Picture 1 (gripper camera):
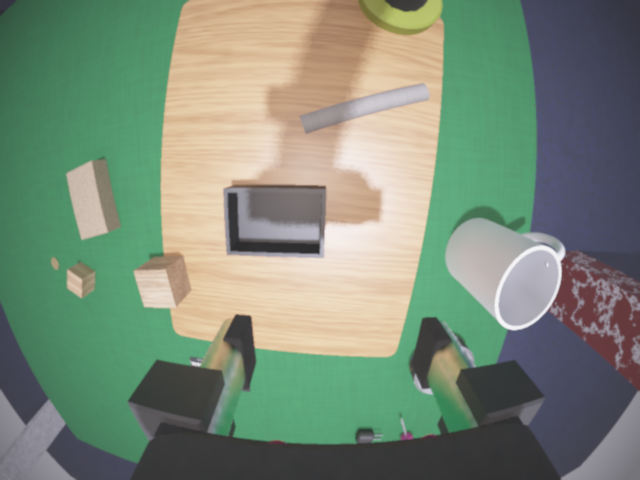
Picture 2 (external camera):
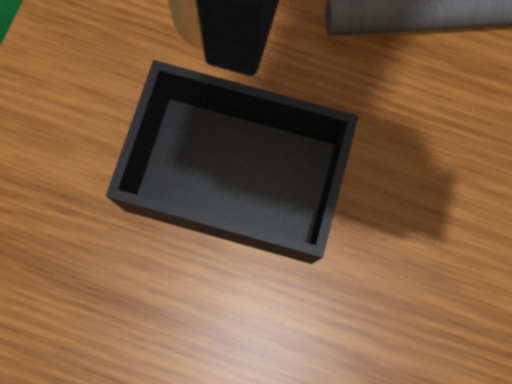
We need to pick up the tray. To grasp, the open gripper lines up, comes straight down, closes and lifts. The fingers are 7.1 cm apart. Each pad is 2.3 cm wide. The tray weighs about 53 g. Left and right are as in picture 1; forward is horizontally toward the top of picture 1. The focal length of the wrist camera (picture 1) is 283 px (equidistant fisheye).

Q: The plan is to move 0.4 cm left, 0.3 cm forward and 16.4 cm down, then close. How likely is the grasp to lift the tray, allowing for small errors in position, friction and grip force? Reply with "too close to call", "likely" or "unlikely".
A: too close to call

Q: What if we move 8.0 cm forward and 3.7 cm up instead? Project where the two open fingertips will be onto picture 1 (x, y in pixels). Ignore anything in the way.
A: [194, 136] and [496, 152]

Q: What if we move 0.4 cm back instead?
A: [255, 346] and [414, 348]

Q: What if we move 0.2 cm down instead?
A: [255, 337] and [414, 339]

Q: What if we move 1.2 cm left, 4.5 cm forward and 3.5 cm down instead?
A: [237, 220] and [381, 224]

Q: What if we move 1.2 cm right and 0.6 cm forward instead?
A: [280, 329] and [442, 327]

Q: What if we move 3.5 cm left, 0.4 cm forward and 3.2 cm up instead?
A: [146, 371] and [342, 393]

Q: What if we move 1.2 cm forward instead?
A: [251, 317] and [420, 319]

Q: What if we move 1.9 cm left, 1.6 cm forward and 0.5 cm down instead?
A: [211, 301] and [376, 308]
